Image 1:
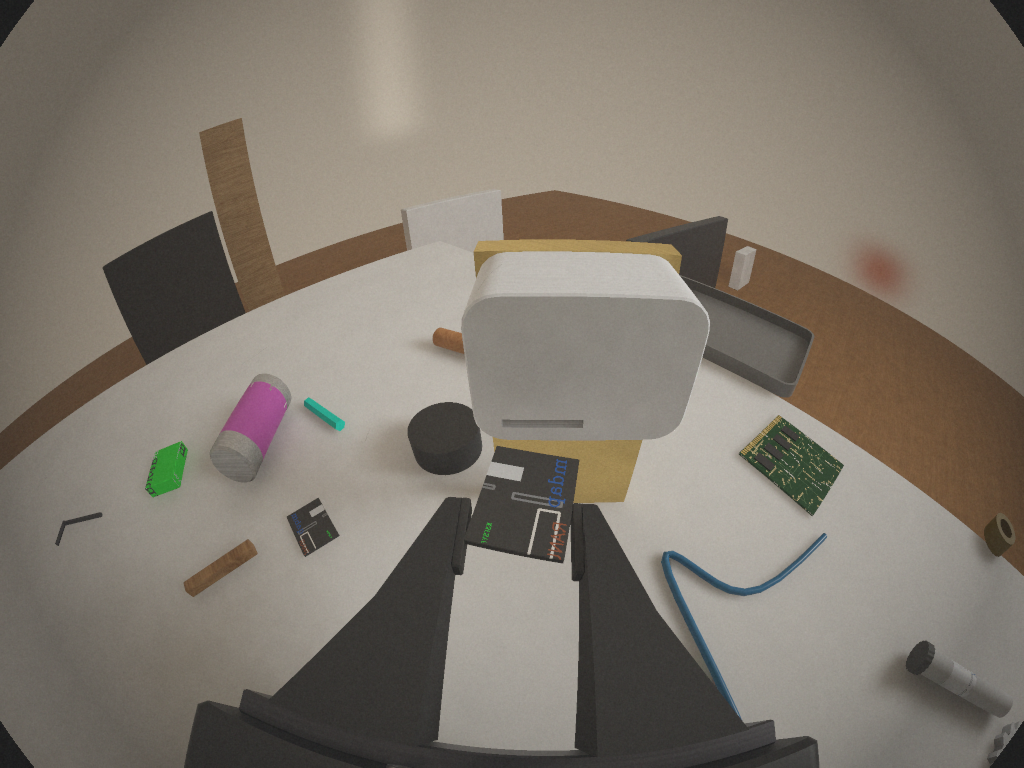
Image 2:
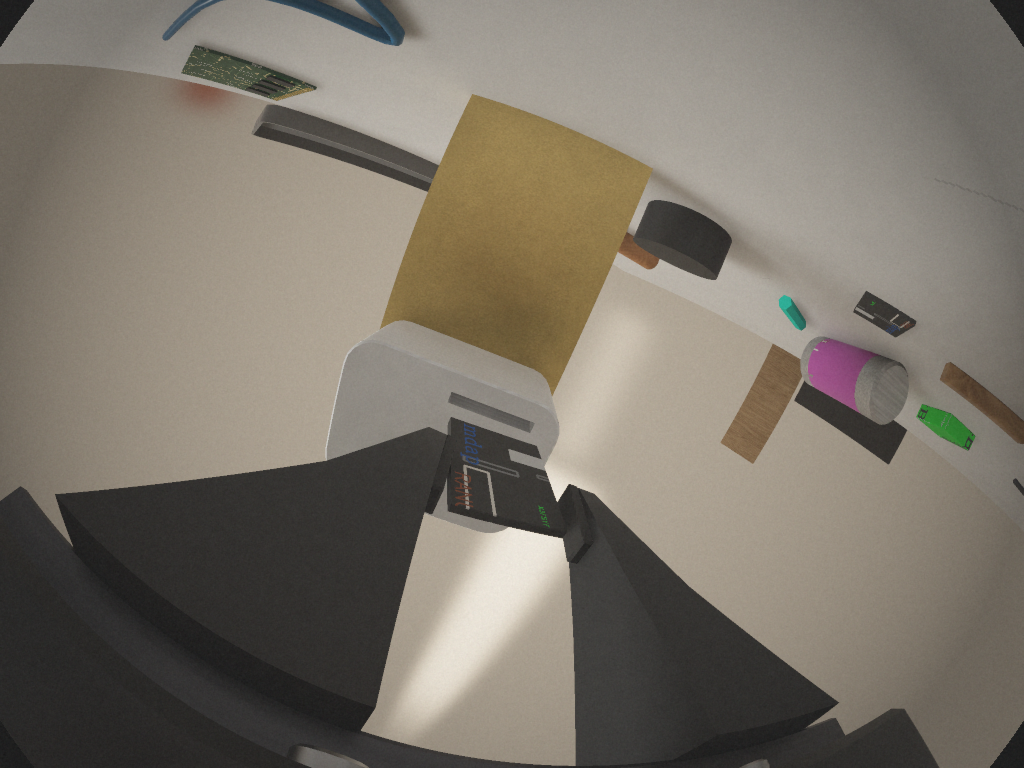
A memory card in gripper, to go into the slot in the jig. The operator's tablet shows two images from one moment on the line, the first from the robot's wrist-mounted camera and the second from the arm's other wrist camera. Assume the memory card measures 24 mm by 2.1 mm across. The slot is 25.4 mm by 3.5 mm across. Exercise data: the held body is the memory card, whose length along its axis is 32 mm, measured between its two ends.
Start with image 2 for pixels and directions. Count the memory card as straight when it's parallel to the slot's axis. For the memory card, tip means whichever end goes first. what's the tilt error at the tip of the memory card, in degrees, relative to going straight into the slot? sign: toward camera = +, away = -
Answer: +4°
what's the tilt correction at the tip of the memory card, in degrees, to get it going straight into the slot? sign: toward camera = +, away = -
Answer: -4°
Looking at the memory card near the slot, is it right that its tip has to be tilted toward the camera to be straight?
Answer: No
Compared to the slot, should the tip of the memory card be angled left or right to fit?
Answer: Right.
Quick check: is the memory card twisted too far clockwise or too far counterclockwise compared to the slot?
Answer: clockwise
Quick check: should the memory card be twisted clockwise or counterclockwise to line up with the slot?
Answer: counterclockwise
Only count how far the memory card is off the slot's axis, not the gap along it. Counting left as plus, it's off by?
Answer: -1.2 mm
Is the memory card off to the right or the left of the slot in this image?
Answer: The right
